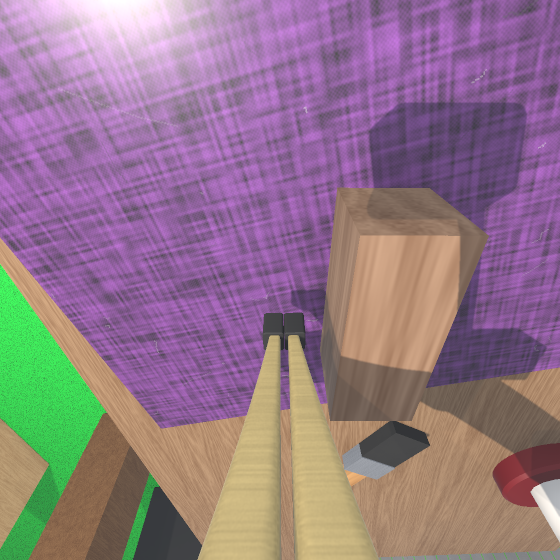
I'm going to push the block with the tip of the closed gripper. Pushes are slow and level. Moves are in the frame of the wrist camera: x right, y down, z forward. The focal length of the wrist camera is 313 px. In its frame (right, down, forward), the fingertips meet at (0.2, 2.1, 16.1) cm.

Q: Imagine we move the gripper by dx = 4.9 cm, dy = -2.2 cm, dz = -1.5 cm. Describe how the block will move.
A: It slides, and turns clockwise by about 30° (seen from above).

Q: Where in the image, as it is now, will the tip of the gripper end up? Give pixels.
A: (389, 278)
